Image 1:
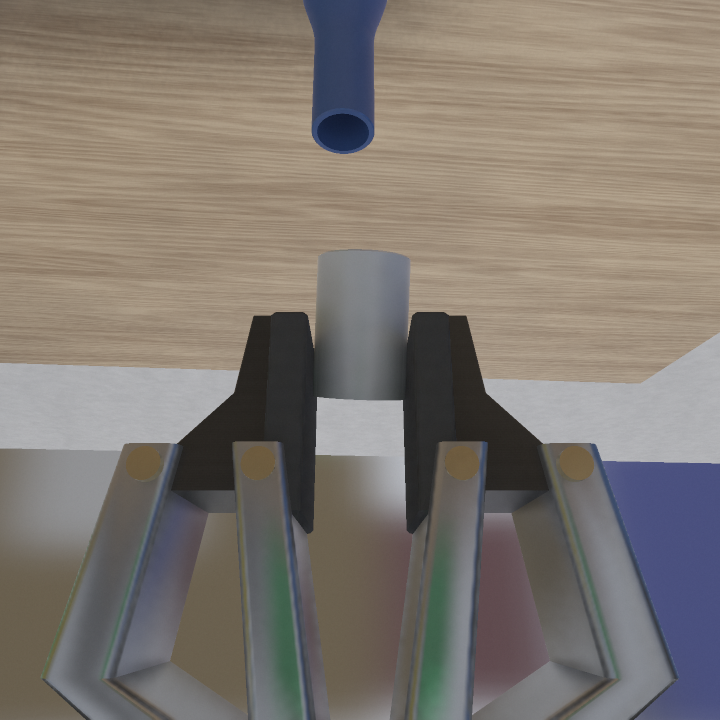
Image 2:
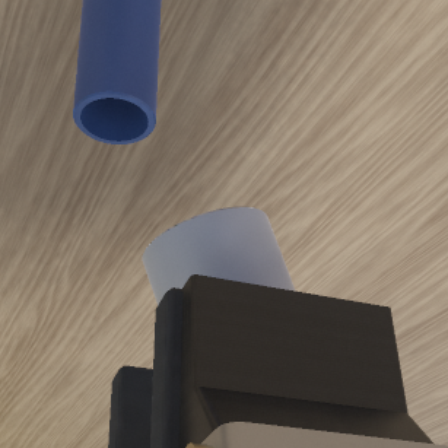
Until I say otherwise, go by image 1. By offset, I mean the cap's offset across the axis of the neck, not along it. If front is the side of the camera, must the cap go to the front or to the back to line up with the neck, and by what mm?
To the front, 11 mm.
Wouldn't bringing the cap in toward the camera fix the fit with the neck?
Yes
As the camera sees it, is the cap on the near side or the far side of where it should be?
the far side
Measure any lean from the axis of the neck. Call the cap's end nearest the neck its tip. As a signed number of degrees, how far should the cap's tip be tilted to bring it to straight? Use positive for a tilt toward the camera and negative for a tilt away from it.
-21.4°
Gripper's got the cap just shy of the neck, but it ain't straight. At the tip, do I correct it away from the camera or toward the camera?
Away
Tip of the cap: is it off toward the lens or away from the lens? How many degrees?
Toward the lens, 21.4°
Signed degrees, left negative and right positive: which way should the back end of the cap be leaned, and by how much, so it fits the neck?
+2.0°
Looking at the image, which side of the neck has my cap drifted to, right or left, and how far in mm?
Right, 4 mm
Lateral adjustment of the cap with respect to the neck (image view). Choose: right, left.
Left
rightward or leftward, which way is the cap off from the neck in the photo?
rightward
